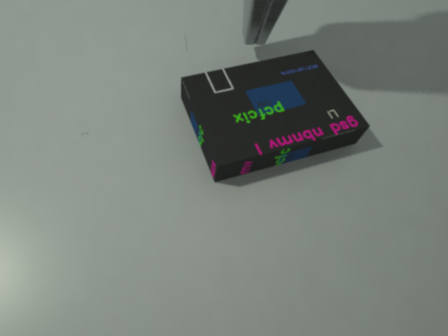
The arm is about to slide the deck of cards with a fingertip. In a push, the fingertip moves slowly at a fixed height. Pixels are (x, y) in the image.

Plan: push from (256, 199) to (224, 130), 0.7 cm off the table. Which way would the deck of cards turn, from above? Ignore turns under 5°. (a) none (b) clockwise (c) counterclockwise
b
